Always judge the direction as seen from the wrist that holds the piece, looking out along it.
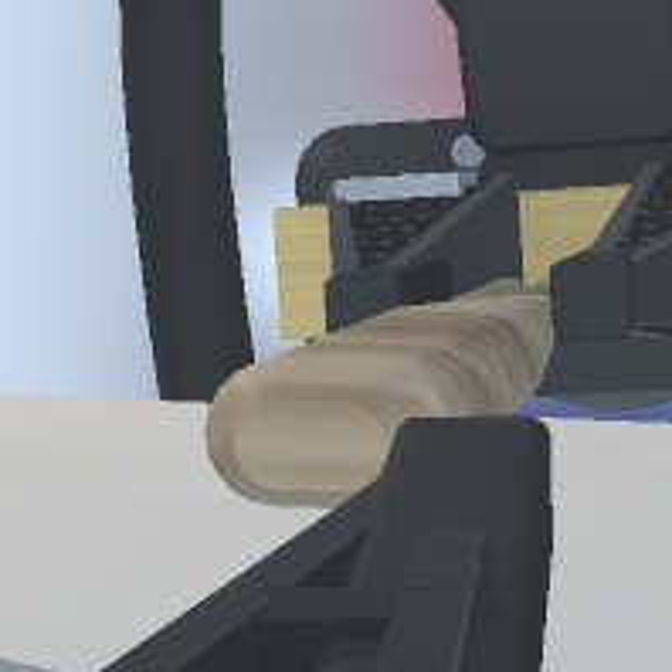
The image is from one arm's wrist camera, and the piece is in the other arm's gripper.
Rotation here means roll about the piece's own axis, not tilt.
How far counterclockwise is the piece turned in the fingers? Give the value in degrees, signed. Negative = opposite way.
5
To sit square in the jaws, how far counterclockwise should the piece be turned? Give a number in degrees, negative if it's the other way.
-5
